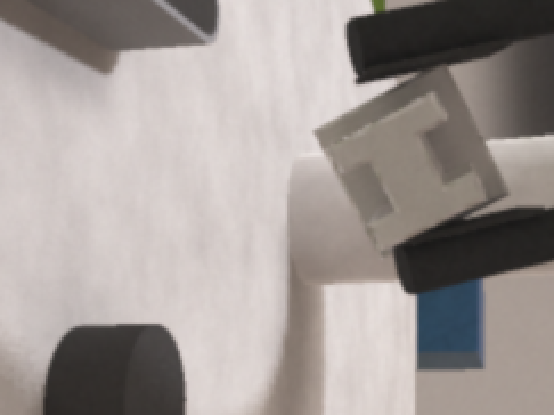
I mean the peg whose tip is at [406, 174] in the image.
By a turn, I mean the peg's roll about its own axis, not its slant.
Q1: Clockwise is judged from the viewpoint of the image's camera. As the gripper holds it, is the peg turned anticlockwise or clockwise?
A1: Anticlockwise
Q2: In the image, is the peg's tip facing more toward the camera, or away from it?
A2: Toward
